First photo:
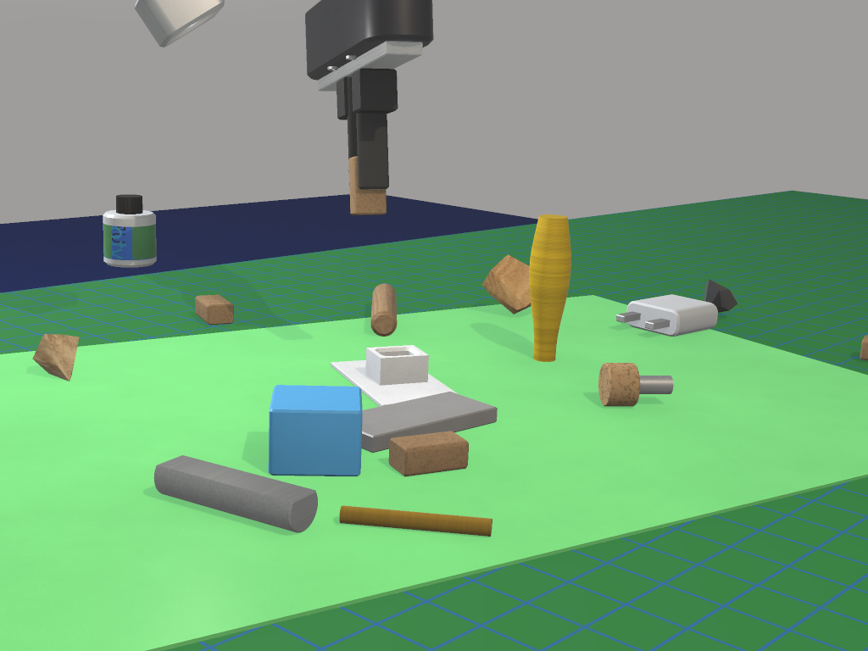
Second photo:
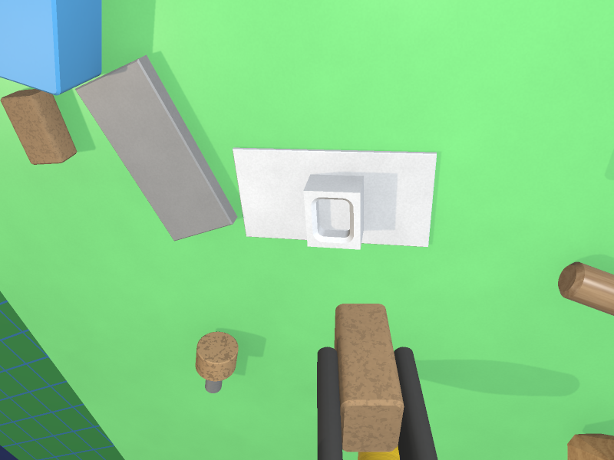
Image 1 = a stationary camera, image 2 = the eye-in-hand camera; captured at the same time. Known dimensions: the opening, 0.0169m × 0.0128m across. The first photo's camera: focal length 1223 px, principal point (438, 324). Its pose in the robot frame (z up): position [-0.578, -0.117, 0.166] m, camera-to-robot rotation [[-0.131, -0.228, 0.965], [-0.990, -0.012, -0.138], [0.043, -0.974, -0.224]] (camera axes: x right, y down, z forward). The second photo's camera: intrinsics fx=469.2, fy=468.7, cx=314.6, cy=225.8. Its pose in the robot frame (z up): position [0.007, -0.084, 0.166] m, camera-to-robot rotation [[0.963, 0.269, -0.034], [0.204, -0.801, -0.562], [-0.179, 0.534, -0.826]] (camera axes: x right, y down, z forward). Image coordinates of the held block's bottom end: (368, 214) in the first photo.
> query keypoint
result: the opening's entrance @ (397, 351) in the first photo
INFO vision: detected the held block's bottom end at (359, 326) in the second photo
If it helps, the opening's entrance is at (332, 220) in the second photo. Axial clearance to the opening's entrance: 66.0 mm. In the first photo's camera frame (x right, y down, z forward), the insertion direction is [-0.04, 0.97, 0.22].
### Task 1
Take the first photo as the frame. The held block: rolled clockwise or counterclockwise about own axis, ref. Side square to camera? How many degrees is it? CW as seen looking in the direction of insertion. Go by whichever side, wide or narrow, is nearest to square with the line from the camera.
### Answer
Counterclockwise, 16.4 degrees
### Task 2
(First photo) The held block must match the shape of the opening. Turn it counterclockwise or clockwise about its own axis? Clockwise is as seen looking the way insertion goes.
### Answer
Counterclockwise
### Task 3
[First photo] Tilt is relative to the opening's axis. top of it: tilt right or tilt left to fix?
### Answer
right
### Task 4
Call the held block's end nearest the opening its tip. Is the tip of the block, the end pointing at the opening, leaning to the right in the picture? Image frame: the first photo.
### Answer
Yes
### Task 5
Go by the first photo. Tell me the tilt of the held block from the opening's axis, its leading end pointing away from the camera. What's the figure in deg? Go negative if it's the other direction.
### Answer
-9.6
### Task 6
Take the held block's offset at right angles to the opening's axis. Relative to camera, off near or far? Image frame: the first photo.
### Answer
Far
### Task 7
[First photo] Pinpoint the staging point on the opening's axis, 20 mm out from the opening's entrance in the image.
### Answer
(398, 312)
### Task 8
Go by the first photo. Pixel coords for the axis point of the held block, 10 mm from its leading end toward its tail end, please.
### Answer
(367, 194)
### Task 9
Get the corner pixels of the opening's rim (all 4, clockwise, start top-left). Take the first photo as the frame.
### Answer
(377, 349), (408, 347), (418, 353), (385, 355)
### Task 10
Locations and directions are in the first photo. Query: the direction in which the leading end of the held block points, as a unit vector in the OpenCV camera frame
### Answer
[0.03, 1.00, 0.06]
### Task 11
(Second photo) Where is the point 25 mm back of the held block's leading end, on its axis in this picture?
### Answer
(369, 415)
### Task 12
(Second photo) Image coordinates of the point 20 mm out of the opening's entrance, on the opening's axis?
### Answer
(324, 251)
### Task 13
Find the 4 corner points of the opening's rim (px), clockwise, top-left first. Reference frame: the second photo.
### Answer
(314, 200), (349, 202), (349, 240), (317, 238)
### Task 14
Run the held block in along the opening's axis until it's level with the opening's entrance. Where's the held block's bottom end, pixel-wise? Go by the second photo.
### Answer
(377, 196)
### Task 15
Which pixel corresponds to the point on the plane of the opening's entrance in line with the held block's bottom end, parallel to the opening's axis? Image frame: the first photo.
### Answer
(364, 344)
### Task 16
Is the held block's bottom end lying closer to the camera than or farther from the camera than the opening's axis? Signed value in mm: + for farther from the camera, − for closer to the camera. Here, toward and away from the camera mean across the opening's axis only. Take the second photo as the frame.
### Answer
-14.3
